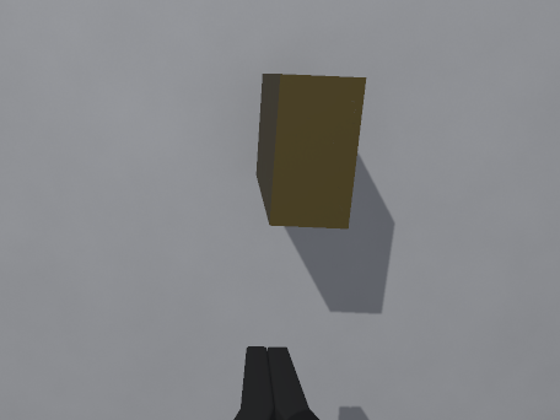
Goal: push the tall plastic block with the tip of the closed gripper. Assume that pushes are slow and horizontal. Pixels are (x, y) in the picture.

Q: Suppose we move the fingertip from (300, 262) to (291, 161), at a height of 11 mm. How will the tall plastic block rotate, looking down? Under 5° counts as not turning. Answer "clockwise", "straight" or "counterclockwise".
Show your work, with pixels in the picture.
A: In the picture, it goes mostly up.
The center of mass is at (298, 138). Projected to the push's height, it's at (288, 129).
The push's line passes through the center of mass.
Pushing up, through the center of mass, slides it with almost no turn.
Answer: straight
